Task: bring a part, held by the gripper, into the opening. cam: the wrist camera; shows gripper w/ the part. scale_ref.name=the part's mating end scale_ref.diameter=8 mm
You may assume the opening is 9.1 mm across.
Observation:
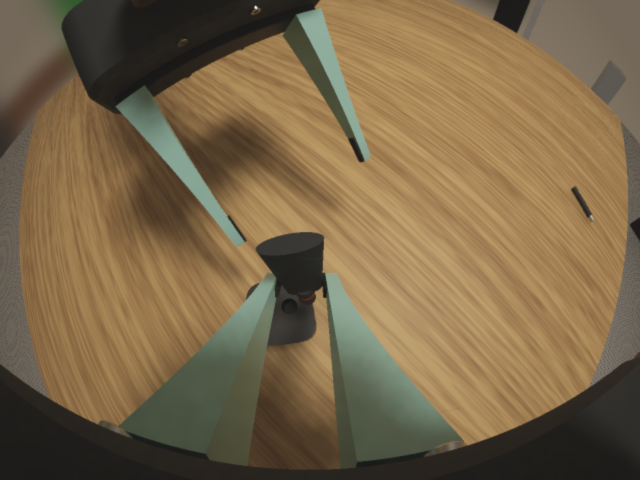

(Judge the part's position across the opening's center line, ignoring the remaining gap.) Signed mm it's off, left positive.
-11.8 mm
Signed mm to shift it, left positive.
11.8 mm
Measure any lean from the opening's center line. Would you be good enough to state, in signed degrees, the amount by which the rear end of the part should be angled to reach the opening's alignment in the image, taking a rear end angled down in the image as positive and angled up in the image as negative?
+10°
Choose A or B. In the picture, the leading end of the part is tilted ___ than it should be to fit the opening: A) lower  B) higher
A
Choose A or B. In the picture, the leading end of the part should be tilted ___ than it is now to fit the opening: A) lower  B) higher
B
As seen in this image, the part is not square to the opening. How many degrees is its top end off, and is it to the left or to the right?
3 degrees, to the left
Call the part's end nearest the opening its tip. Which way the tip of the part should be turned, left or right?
It should be turned to the left.
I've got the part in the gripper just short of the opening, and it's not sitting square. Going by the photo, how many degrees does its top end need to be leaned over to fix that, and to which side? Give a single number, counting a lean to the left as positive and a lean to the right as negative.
-3°
